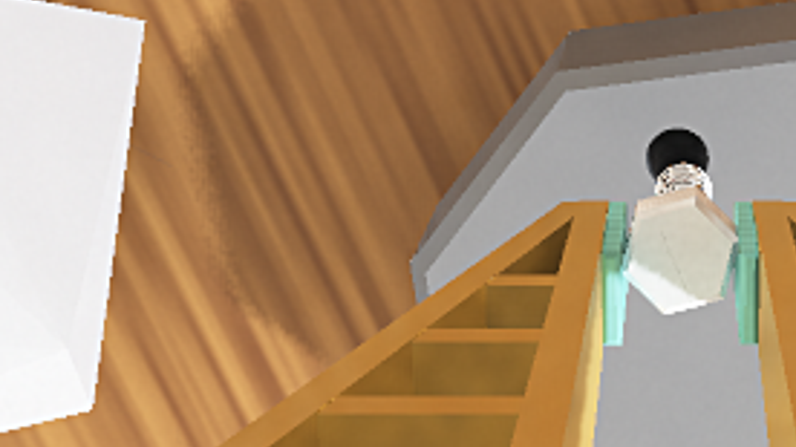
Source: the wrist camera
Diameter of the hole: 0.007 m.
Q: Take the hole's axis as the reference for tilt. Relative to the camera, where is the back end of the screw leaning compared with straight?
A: Toward the camera
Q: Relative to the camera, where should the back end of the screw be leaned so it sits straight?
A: Away from the camera
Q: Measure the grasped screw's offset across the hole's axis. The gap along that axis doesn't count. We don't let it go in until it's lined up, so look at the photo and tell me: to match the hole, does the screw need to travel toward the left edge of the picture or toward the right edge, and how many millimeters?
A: Toward the left edge, 0.7 mm
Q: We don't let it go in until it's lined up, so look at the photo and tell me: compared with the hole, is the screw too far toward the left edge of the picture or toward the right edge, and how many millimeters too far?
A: Toward the right edge, 0.7 mm
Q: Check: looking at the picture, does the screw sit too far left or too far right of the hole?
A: Too far right
